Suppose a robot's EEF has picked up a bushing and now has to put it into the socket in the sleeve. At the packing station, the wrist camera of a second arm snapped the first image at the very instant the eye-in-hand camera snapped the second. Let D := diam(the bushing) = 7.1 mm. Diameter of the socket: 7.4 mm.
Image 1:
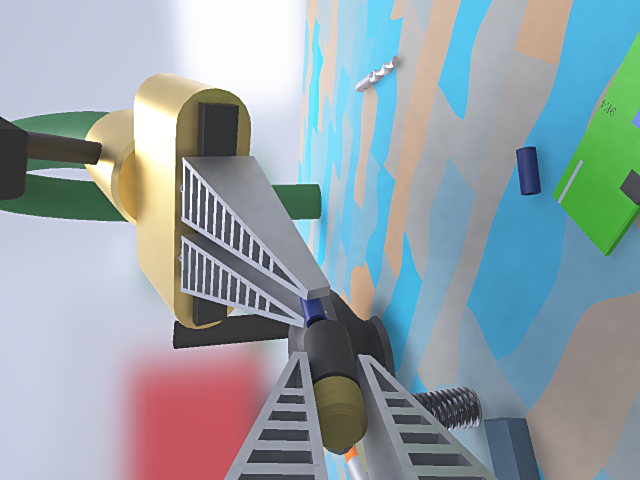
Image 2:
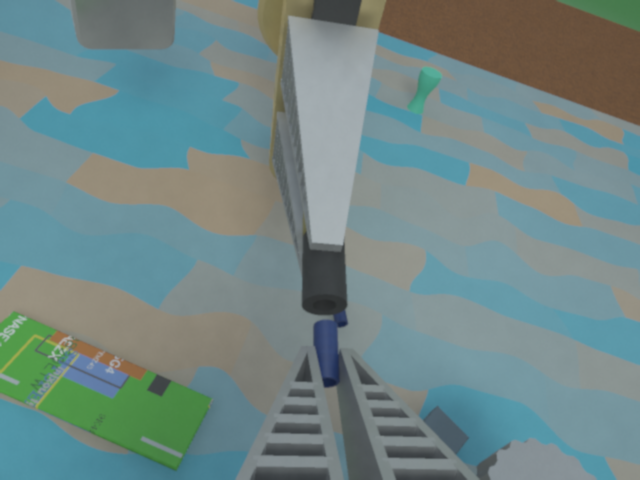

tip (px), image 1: (317, 323)
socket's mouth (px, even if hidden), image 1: (326, 339)
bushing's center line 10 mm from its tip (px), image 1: (312, 307)
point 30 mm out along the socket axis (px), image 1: (320, 292)
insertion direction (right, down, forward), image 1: [0.07, 0.38, -0.92]
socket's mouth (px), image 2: (324, 305)
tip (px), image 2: (325, 325)
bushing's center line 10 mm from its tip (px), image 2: (326, 357)
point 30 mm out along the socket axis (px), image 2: (326, 405)
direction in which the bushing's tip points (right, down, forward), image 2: [-0.01, -0.75, 0.66]
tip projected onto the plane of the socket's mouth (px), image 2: (324, 301)
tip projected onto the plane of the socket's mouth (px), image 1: (319, 337)
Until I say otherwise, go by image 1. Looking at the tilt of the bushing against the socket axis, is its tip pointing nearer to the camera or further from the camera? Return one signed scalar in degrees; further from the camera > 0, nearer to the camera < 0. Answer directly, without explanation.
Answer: 3
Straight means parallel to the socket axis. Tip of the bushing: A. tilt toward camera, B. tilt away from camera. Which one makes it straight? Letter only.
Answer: A
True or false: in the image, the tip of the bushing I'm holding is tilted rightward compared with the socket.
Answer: True
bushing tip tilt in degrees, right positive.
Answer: 6
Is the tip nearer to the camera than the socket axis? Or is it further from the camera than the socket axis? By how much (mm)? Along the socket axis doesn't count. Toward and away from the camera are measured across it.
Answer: 0.8 mm nearer
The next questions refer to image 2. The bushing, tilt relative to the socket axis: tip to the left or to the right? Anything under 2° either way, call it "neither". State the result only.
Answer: neither
